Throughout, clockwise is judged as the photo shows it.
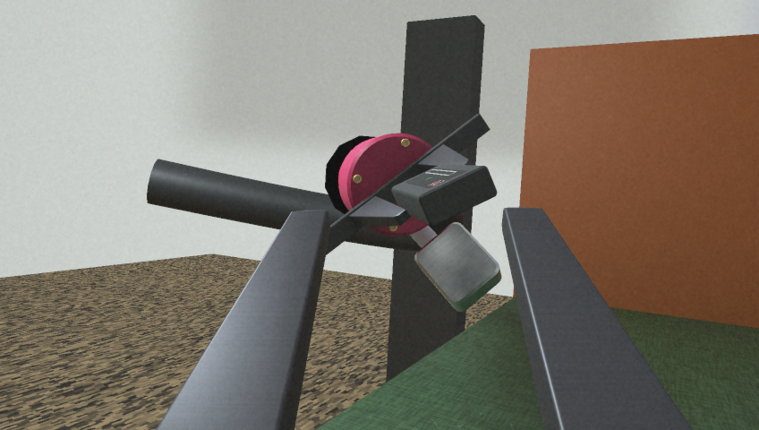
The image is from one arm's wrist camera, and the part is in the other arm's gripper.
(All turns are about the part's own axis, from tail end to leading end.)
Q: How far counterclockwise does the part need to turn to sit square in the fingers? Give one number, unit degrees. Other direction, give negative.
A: +12
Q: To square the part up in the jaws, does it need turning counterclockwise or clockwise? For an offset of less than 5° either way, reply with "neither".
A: Counterclockwise
